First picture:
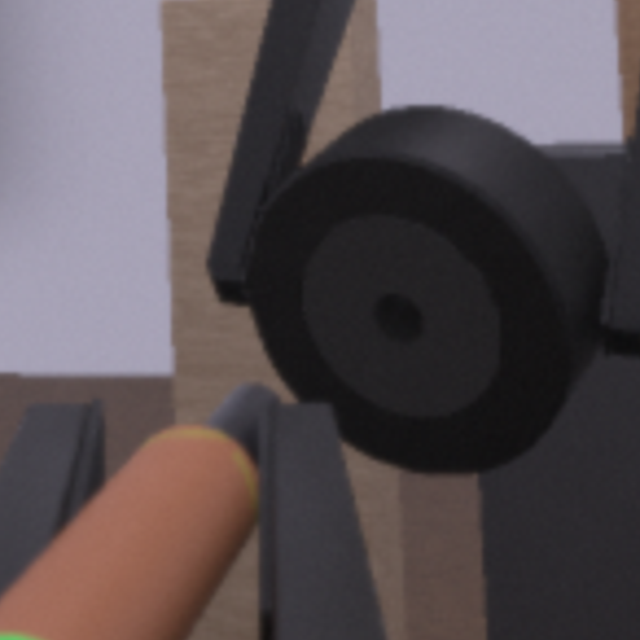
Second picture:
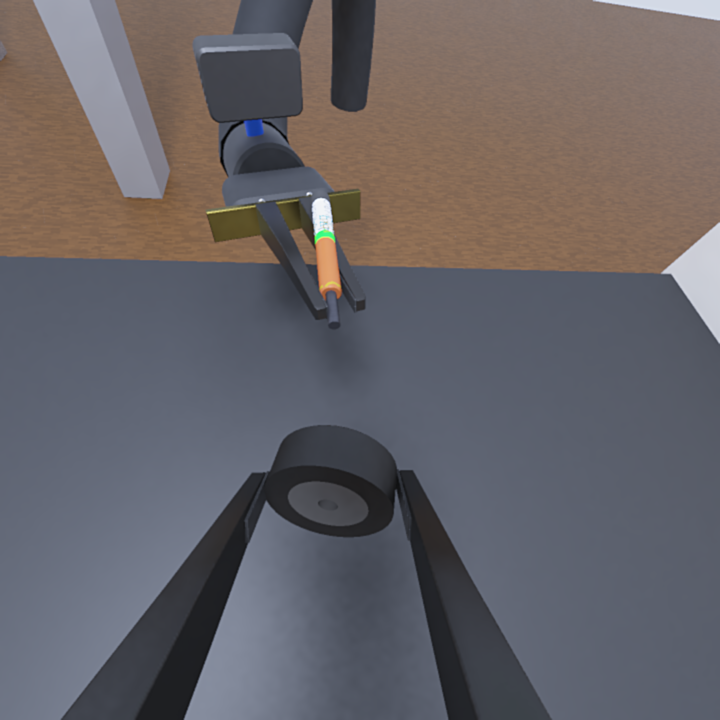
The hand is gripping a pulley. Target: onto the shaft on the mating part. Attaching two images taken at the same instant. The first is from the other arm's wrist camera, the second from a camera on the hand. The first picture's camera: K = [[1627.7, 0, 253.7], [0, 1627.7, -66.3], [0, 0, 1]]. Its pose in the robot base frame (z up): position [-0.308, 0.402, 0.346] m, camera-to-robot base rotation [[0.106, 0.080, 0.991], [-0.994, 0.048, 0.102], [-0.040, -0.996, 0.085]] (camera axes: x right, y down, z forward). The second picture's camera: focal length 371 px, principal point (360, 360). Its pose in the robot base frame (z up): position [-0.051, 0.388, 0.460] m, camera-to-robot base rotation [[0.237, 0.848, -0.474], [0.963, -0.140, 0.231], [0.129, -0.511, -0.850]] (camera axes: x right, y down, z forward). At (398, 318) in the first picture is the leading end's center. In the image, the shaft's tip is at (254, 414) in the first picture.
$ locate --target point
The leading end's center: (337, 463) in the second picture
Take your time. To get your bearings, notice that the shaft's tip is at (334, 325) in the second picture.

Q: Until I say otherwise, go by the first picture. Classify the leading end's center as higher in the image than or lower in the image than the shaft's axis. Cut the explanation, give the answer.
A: lower

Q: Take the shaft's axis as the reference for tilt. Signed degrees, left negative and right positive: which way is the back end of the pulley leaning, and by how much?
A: +16.2°

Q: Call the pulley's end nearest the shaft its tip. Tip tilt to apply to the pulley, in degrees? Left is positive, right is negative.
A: -16.2°

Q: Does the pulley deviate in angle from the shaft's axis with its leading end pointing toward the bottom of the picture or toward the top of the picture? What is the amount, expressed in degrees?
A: 14.2 degrees down

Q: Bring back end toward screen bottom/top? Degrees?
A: Toward screen bottom, 14.2°

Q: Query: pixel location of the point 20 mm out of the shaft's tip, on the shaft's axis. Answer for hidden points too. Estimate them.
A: (297, 357)

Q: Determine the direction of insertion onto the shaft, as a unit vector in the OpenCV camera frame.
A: [-0.23, 0.01, -0.97]

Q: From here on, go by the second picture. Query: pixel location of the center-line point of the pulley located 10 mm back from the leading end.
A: (332, 486)

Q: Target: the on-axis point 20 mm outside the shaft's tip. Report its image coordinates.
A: (338, 358)

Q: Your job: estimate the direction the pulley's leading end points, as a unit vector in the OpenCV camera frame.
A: [0.15, -0.63, 0.76]

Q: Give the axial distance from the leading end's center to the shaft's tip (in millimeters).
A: 66

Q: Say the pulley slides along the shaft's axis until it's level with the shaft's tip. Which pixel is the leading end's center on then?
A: (325, 334)

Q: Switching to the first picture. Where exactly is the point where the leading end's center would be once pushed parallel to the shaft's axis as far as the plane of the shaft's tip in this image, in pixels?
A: (299, 489)
